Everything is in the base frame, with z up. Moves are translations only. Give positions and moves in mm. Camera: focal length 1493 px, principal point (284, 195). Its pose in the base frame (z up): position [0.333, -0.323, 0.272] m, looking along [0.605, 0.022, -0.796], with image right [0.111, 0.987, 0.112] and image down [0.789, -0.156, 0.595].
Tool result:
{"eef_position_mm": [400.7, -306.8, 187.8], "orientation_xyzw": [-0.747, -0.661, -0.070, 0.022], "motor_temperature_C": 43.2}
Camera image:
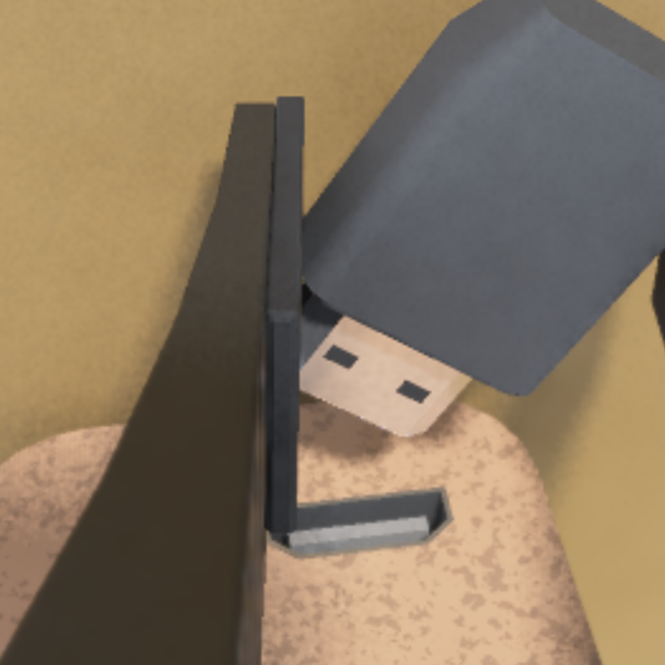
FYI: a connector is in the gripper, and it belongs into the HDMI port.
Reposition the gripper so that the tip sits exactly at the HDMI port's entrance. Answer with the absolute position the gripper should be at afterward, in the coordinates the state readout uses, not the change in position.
[415.6, -307.0, 187.7]
